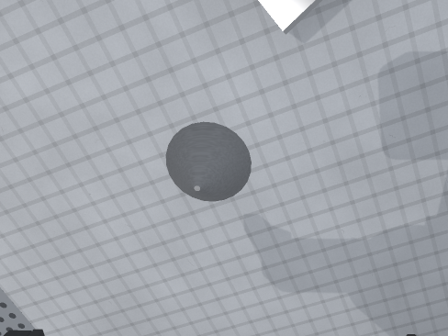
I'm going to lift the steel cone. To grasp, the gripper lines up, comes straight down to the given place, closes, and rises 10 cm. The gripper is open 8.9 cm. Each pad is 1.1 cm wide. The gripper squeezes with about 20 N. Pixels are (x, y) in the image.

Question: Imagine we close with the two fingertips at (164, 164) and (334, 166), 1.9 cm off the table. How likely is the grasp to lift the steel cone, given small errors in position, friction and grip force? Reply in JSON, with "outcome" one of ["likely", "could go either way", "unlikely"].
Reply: {"outcome": "could go either way"}
